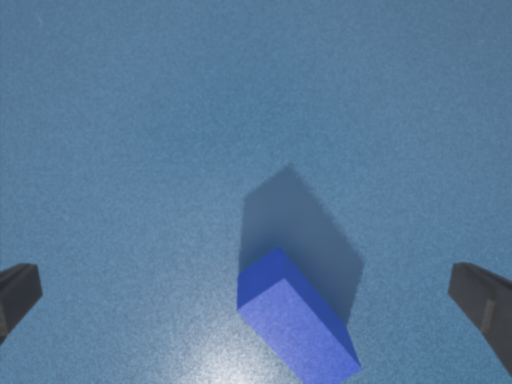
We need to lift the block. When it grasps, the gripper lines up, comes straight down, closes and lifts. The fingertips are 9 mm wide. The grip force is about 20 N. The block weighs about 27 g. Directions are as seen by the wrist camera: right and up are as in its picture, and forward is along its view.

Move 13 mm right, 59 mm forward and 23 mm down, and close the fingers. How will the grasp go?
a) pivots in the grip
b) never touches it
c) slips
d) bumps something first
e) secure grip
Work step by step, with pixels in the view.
Open fingertips: [150, 304] and [410, 303]
Their height above the table: 13 mm
Way in: clear.
The fingers overlap it by 13 mm from their tips.
Width at the pads: 34 mm
Once gripped, the pads press on it about 5° from head-on.
Weight: about 27 g
Center of mass: [297, 319], 9 mm horizontally from the middle of where it's gripped
The pads can hold that.
Answer: e
